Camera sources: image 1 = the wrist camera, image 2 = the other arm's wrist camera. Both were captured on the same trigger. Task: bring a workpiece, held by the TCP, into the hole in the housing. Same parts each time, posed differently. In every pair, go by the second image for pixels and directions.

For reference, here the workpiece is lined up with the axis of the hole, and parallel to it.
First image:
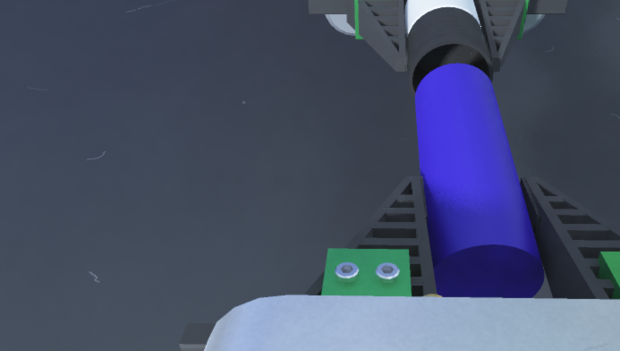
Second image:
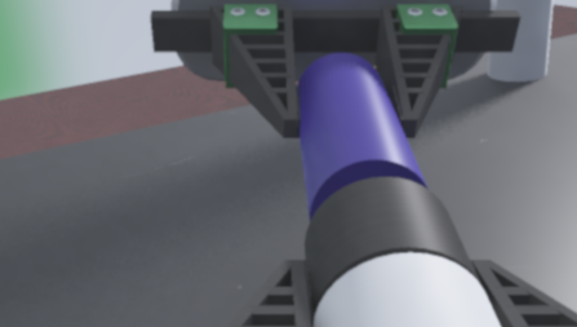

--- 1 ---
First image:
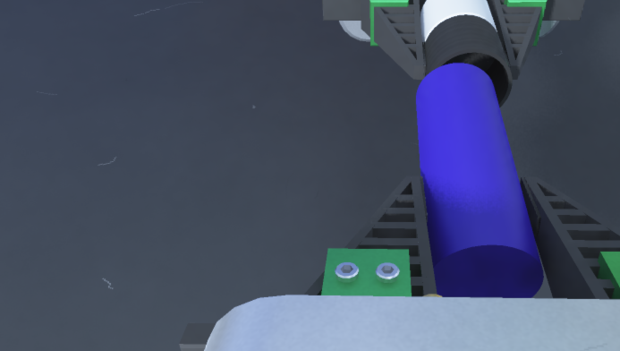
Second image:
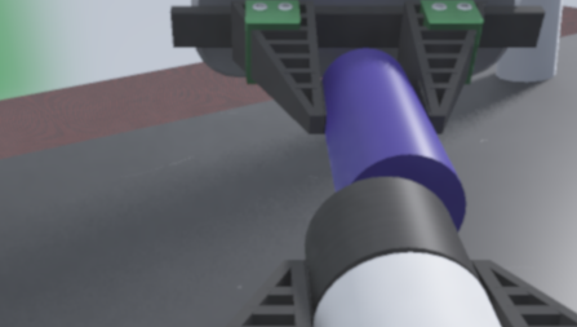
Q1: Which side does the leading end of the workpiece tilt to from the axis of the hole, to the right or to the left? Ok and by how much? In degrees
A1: 0°
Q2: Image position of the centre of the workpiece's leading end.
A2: (403, 212)

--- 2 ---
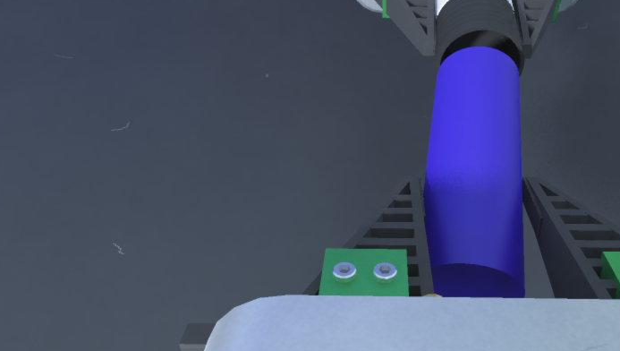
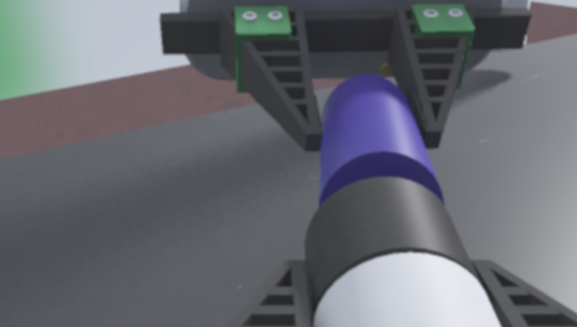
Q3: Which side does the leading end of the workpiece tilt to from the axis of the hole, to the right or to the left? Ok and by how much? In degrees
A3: Left, 3°
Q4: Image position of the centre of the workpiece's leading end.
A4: (380, 211)

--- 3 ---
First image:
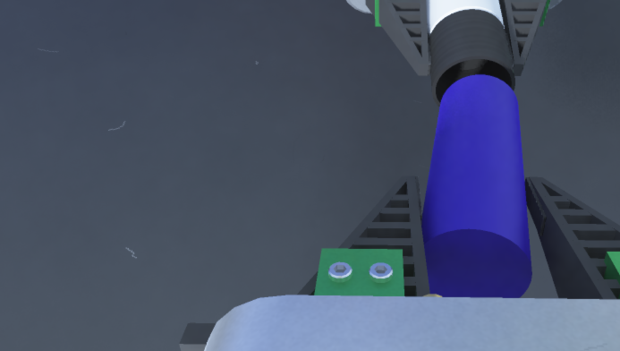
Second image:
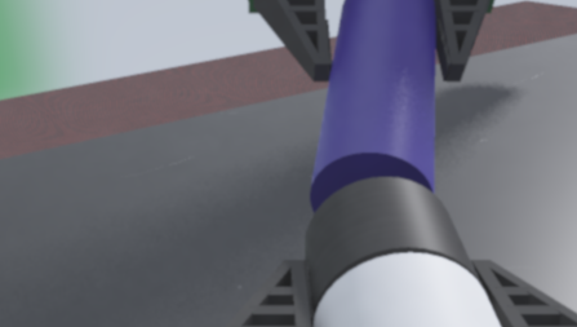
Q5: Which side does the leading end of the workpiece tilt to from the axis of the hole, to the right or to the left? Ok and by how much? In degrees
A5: Left, 14°
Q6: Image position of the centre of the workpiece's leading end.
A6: (370, 200)

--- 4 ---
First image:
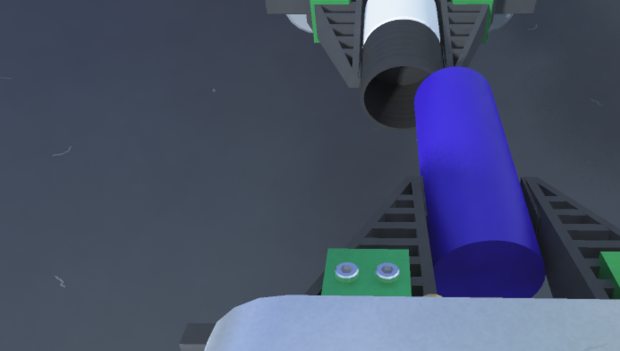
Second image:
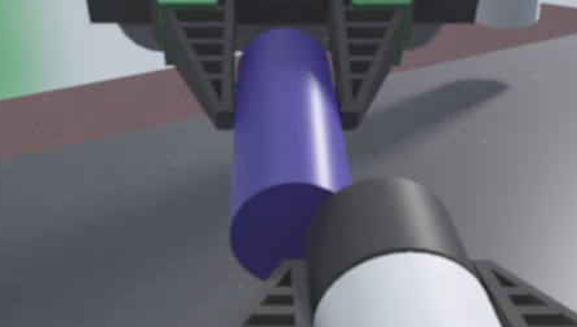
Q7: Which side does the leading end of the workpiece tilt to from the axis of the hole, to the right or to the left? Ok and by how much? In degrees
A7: Left, 1°
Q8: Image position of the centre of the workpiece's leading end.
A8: (294, 237)

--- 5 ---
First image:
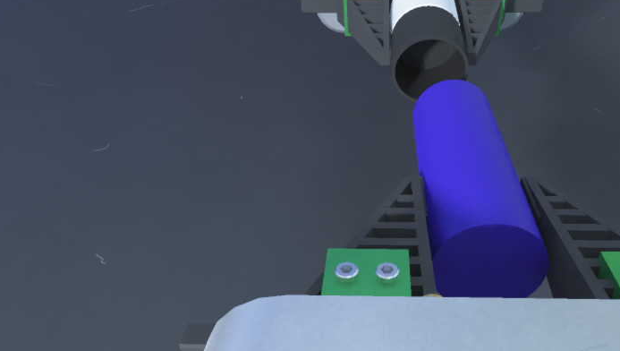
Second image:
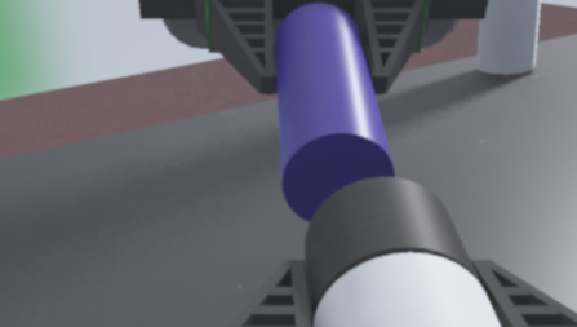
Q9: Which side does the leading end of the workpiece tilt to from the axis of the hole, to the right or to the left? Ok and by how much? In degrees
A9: Left, 2°
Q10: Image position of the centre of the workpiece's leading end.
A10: (338, 182)
